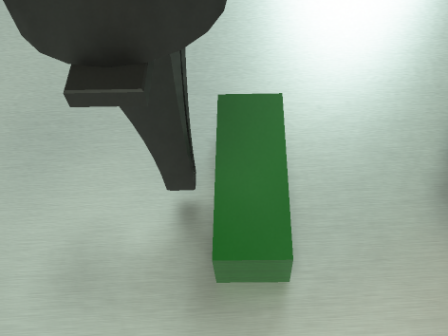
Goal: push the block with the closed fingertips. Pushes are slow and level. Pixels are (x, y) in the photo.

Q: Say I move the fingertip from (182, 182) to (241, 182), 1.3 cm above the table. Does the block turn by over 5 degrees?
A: No
